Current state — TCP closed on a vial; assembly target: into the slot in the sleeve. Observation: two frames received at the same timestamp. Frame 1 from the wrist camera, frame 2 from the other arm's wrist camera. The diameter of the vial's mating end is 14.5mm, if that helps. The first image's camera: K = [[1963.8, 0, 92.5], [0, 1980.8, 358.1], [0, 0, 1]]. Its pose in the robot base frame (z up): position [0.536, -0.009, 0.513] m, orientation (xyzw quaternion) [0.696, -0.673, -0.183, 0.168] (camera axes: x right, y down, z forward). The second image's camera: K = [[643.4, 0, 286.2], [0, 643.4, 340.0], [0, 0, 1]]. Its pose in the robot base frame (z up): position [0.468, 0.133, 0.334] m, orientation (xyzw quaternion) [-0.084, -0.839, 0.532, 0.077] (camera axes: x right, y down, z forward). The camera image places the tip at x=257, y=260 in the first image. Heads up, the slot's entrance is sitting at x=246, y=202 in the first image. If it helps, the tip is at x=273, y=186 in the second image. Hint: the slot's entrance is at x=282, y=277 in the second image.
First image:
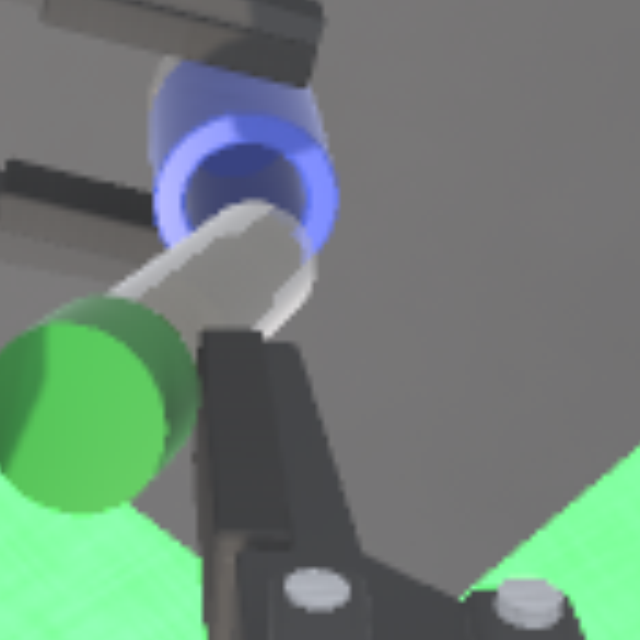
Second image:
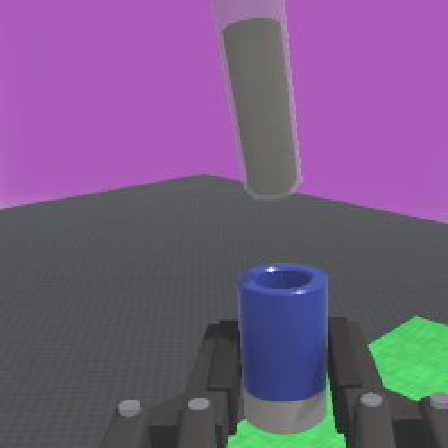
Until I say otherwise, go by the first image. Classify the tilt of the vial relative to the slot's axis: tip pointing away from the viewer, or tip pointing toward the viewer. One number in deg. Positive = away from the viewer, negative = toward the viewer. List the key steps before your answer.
Tip at x=257, y=260
50 mm back along its center line: x=132, y=367
If it were straight, that would be at x=290, y=462
The difference has a component of 103.3 px toward the viewer
At about 9.31 px/mm, that's 103.3 / 9.31 = 11.1 mm
Its tail end leans asin(11.1 / 50) = 13° that way, so its tip points away from the viewer
Answer: 13

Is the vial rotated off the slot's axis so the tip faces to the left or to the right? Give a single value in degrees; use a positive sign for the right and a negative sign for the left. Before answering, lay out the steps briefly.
Tip at x=257, y=260
50 mm back along its center line: x=132, y=367
If it were straight, that would be at x=290, y=462
The difference has a component of 140.4 px to the left
At about 10.39 px/mm, that's 140.4 / 10.39 = 13.5 mm
Its tail end leans asin(13.5 / 50) = 16° that way, so its tip points to the right
Answer: 16

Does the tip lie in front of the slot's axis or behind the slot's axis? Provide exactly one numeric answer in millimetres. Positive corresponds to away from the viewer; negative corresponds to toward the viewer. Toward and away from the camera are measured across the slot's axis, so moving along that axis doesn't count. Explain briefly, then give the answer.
The first image: tip at x=257, y=260, slot at x=246, y=202
The second image: tip at x=273, y=186, slot at x=282, y=277
Let g be the gap along the axis, d the offset away from the first image's camera, and s the offset to the right in the first image
s ≈ 0.3 mm
In the first image it looks 7.1 mm out along the axis: 0.36 g + 0.93 d = 7.1
In the second image it looks 22.7 mm out along the axis: 0.94 g + 0.14 d + 0.3 s = 22.7
Solving: g = 24.3 mm, d = -1.8 mm
Answer: -1.8

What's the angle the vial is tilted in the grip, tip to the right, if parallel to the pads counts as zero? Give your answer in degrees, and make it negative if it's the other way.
18
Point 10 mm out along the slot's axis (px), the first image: x=250, y=230
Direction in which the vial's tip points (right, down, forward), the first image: [0.32, -0.25, 0.91]
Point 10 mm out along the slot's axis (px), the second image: x=281, y=240
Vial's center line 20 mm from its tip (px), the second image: x=262, y=109
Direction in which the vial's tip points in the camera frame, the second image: [0.10, 0.71, 0.70]
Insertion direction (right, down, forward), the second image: [0.02, 0.91, 0.42]
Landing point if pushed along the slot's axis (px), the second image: x=275, y=278
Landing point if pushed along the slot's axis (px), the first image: x=246, y=188

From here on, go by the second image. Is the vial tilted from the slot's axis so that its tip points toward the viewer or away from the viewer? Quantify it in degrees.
Away, 20 degrees

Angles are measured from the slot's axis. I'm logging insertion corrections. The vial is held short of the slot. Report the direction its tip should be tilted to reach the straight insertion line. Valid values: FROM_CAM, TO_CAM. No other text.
TO_CAM
